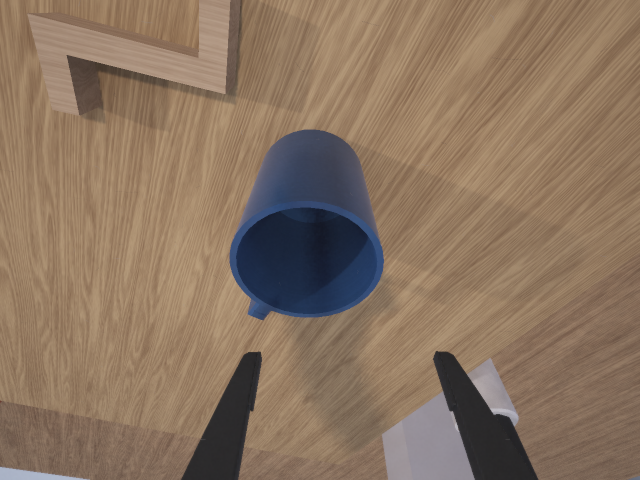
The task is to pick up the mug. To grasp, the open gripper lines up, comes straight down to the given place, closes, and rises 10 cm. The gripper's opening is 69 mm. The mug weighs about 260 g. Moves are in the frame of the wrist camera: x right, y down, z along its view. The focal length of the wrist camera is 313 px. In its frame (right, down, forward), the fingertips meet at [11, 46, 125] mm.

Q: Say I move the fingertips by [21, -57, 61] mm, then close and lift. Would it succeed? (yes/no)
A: yes

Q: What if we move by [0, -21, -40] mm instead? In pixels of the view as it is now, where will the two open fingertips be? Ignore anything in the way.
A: [234, 332] and [486, 331]

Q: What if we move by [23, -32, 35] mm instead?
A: [318, 266] and [453, 266]

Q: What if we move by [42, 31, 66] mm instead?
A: [350, 365] and [464, 365]

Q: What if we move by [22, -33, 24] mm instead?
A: [317, 266] and [461, 266]

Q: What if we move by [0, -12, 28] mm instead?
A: [272, 308] and [413, 308]

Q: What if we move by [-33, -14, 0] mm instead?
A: [180, 320] and [352, 319]

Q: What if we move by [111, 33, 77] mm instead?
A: [455, 362] and [562, 361]

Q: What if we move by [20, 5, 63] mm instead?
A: [313, 324] and [428, 324]
